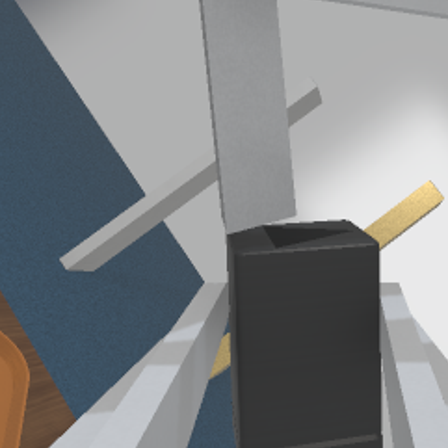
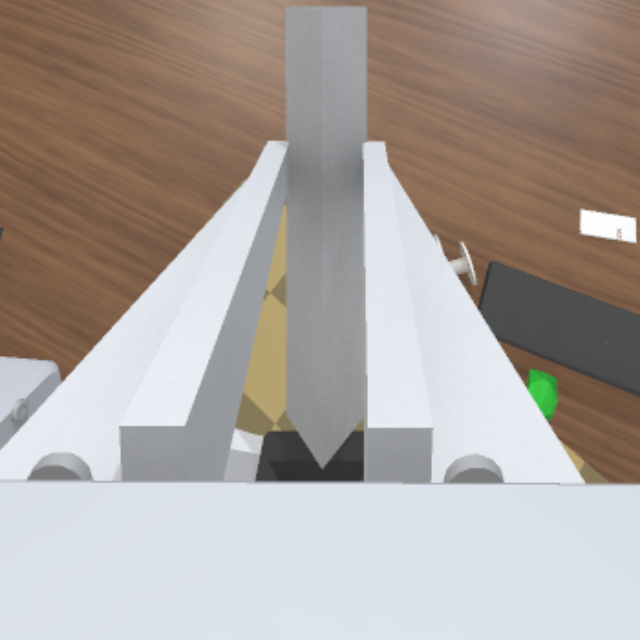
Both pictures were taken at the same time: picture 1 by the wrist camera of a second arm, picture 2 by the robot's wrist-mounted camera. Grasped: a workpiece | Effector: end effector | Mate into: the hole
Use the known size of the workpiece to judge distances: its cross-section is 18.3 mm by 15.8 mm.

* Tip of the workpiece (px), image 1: (248, 222)
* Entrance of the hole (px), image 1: (298, 234)
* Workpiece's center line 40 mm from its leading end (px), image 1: (230, 35)
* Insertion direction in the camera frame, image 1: [0.02, 1.00, 0.08]
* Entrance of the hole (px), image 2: (318, 487)
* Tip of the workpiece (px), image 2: (325, 431)
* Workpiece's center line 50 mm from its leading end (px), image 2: (325, 207)
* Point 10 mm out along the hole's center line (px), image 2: (318, 442)
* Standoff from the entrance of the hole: 3.3 mm
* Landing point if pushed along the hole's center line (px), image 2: (325, 444)
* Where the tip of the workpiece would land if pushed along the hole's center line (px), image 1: (249, 237)
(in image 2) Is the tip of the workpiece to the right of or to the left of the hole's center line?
Right
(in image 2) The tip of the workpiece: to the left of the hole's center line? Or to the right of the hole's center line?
Right
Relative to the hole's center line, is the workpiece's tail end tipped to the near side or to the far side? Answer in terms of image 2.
Far side
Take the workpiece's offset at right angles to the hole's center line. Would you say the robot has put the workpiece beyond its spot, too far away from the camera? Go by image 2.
Yes
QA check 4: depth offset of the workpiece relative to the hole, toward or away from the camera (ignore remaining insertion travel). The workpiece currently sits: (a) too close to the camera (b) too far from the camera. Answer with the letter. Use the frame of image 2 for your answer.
b
